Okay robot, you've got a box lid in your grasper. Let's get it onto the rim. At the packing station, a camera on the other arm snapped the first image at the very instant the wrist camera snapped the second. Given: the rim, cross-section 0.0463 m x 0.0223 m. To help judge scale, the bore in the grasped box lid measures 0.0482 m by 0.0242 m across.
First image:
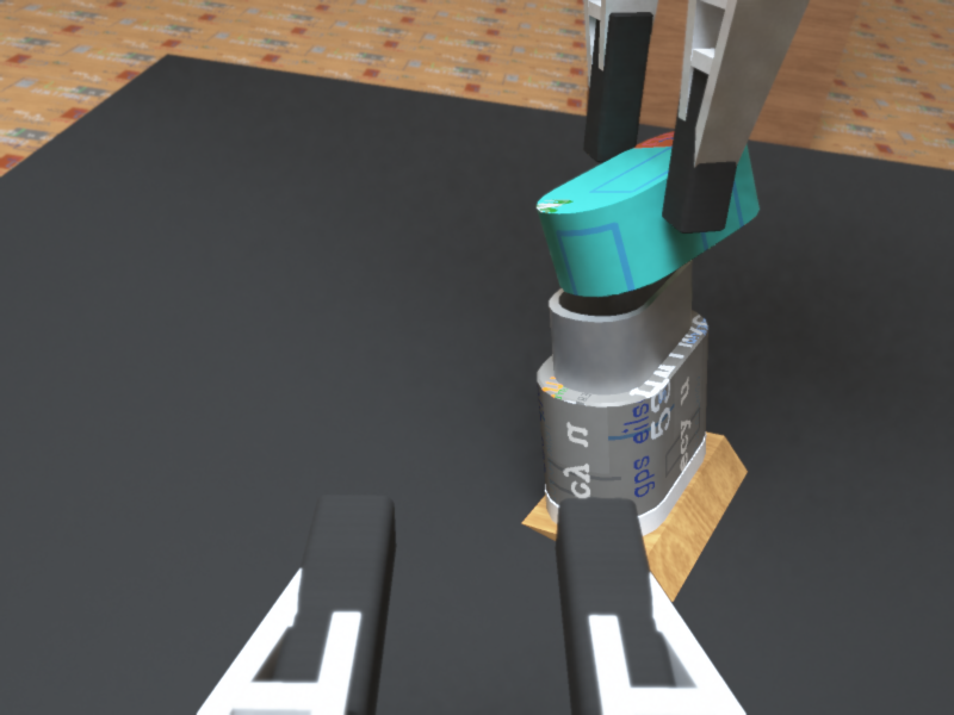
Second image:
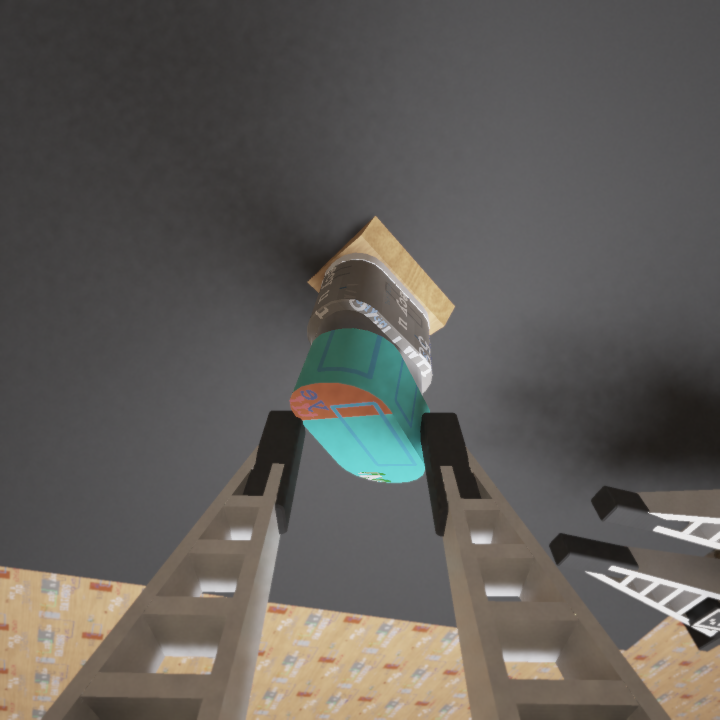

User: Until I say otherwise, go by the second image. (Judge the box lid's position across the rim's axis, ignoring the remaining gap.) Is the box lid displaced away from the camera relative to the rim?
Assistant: No

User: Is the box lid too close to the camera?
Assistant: Yes.

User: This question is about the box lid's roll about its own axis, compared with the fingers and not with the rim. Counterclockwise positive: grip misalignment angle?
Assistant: +25°

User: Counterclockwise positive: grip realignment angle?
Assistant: -25°

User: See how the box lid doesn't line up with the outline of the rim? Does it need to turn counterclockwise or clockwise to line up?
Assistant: counterclockwise

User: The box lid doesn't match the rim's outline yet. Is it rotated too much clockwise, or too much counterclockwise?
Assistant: It's rotated too much clockwise.

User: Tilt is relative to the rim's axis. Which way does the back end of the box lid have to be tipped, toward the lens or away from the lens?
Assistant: Toward the lens

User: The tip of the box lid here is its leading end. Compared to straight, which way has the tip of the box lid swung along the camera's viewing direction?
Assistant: Toward the camera
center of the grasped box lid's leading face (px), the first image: [660, 245]
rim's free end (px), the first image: [623, 278]
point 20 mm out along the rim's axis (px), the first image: [621, 194]
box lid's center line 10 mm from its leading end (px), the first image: [650, 204]
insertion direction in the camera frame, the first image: [0.10, 0.87, 0.48]
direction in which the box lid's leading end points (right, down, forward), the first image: [0.31, 0.86, 0.40]
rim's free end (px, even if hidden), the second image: [367, 389]
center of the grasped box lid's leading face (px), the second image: [373, 387]
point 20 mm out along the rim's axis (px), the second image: [361, 435]
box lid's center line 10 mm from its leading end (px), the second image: [367, 413]
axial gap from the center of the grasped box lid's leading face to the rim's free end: 7.3 mm
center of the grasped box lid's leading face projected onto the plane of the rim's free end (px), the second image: [375, 372]
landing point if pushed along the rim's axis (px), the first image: [660, 275]
